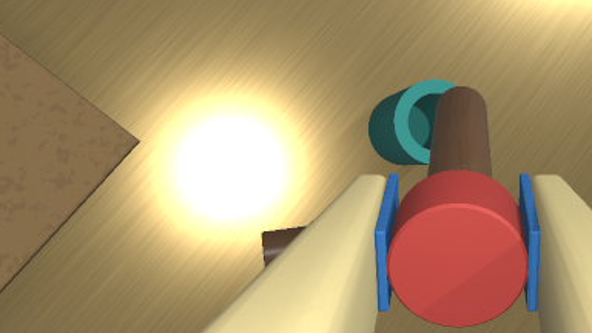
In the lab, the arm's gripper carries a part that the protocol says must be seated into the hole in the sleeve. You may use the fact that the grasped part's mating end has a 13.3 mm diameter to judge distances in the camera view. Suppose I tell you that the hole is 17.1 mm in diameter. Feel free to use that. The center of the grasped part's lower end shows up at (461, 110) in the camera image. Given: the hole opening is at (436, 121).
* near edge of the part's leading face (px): (436, 112)
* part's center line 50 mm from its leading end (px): (459, 190)
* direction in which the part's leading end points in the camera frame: [0.00, -0.35, 0.94]
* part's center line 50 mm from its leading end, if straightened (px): (538, 90)
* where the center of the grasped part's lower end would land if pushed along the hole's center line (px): (437, 116)

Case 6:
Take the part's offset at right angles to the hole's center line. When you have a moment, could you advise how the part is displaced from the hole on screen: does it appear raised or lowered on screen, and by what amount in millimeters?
Raised, 1.5 mm

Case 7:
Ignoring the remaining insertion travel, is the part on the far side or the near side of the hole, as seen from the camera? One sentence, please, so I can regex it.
It is on the far side.

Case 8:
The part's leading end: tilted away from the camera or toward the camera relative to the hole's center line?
away

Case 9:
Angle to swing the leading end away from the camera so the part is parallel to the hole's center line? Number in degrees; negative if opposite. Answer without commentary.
-23

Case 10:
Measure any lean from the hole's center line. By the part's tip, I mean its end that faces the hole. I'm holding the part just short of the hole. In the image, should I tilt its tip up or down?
Down

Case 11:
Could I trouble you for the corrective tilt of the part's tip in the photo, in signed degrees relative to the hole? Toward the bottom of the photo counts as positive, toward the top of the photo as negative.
+18°
